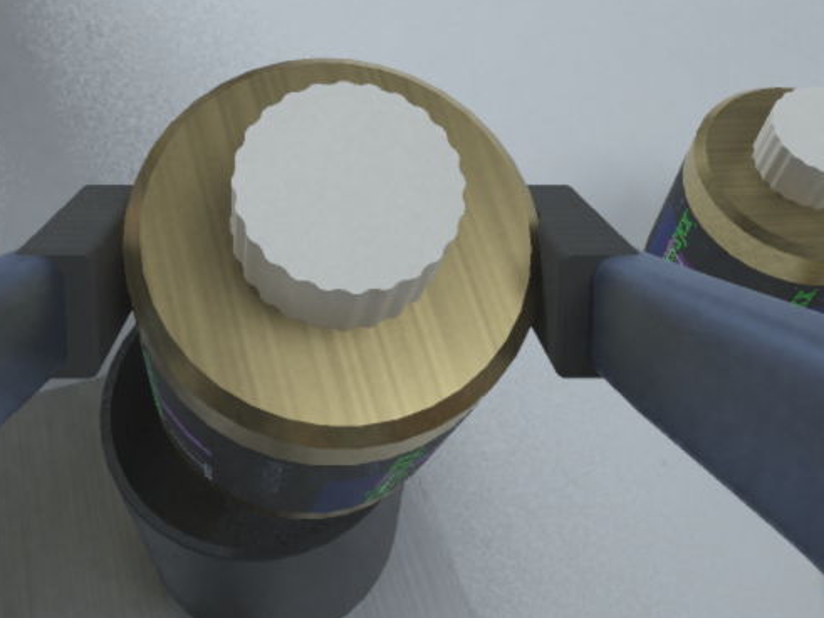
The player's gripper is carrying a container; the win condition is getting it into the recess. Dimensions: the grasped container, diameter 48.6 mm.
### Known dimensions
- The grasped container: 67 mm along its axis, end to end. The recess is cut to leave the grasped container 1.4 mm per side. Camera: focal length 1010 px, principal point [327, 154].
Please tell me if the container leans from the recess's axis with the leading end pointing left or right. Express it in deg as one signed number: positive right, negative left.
-4
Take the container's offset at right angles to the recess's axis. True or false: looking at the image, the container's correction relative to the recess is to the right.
False
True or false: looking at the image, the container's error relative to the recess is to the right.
True
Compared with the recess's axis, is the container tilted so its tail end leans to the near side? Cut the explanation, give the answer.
Yes
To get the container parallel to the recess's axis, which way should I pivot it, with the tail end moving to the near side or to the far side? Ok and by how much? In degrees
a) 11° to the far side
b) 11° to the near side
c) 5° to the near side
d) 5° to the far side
a
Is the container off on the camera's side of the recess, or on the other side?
the camera's side
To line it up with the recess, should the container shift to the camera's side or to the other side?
the other side
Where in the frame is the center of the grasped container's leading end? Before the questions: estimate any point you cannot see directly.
[304, 363]
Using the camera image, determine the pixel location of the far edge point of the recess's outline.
[249, 272]
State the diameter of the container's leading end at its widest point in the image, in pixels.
275
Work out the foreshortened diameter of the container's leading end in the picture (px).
268
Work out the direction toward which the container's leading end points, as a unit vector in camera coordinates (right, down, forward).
[-0.09, 0.46, 0.88]
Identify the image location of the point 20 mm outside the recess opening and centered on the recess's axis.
[251, 345]
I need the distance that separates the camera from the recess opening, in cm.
18.3 cm
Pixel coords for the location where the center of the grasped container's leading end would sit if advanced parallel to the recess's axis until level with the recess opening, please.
[305, 404]
